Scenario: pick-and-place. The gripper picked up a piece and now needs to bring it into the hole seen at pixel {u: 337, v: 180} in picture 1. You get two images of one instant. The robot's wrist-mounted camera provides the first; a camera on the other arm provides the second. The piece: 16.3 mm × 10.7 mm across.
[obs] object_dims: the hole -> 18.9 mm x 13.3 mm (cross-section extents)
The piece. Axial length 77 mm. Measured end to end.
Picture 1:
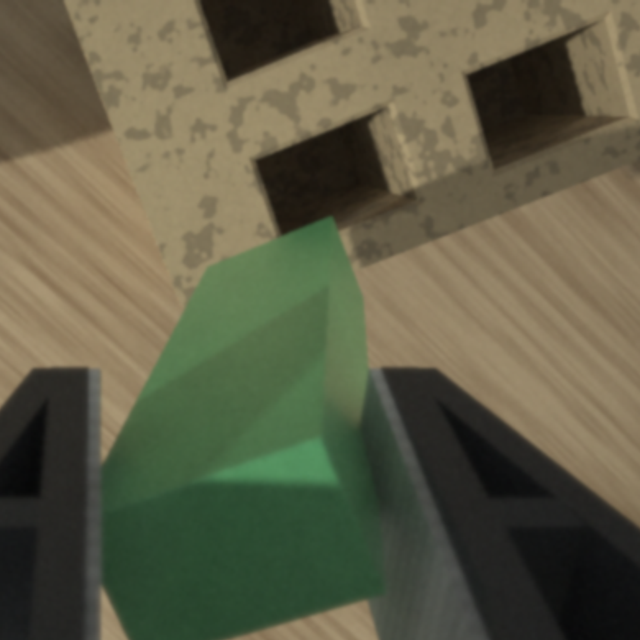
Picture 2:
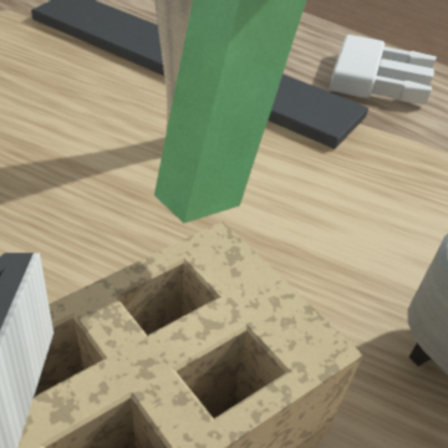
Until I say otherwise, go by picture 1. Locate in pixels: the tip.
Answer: x=284, y=281
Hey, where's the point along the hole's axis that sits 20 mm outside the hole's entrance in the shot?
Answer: x=371, y=190
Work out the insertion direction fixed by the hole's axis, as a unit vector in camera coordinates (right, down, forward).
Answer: [0.00, -0.28, 0.96]
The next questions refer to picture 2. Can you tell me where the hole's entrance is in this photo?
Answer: x=166, y=295
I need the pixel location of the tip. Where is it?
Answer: x=197, y=201
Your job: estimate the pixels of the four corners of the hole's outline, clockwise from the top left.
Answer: x=115, y=294, x=183, y=260, x=217, y=296, x=147, y=334
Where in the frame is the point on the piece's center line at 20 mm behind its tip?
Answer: x=219, y=118
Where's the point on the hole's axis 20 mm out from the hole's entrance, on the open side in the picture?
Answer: x=166, y=232
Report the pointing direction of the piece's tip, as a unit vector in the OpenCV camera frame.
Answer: [-0.21, 0.71, 0.67]
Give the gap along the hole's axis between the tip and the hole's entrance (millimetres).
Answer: 17.0
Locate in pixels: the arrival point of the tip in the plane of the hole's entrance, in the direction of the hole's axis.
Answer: x=194, y=254
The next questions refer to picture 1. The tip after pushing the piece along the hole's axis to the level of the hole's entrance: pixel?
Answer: x=265, y=263
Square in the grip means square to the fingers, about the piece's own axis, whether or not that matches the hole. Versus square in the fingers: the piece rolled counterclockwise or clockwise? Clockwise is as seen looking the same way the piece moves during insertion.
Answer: Counterclockwise
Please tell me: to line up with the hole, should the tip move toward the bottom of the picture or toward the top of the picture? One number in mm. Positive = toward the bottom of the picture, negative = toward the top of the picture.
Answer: -11.2
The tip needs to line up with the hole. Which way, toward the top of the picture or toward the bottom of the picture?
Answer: Up
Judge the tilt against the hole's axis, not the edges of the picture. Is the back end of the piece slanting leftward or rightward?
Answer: It slants leftward.
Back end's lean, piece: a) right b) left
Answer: b
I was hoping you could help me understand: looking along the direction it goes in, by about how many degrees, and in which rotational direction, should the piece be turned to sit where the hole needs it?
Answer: 2° clockwise
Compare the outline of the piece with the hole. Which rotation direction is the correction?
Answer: Clockwise
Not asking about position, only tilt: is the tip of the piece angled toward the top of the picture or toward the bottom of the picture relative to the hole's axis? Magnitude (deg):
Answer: 4 degrees up
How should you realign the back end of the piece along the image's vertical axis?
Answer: Tilt it up
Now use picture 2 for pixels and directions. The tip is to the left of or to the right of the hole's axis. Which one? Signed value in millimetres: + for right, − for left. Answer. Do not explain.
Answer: +6.3
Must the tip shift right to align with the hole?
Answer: No
